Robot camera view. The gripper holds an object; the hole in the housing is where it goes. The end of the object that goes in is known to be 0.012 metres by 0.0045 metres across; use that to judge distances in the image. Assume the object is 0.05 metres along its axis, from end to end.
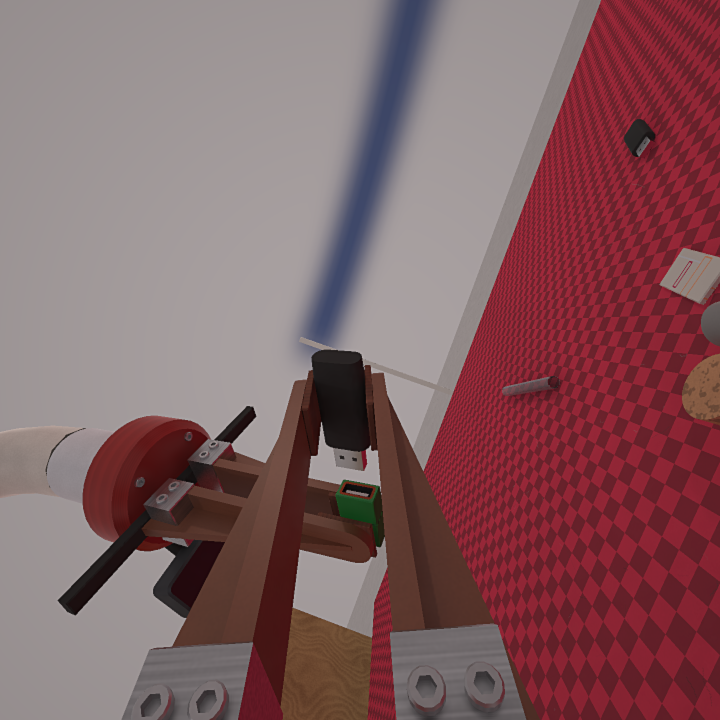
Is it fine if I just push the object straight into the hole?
No. Tilt the object's tail end 2° left, pivoting on its tip. Move the object 2.2 mm towards the camera. Then slide it straight in.
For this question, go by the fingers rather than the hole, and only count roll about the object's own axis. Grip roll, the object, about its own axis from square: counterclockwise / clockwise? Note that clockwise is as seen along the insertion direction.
clockwise
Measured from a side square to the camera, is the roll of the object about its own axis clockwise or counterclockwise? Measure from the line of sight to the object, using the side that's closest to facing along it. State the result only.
clockwise
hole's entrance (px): (357, 490)
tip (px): (351, 465)
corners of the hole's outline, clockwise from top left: (346, 483), (373, 488), (369, 497), (341, 492)
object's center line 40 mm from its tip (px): (339, 381)
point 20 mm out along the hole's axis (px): (350, 453)
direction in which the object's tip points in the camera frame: [0.10, 0.87, 0.48]
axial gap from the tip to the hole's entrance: 12.0 mm
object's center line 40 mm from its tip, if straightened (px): (335, 381)
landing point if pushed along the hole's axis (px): (355, 486)
